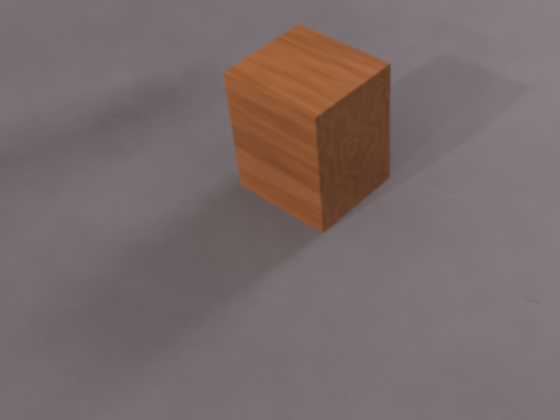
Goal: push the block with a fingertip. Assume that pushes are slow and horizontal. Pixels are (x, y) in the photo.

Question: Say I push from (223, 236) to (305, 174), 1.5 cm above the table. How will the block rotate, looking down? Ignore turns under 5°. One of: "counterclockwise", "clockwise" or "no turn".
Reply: counterclockwise
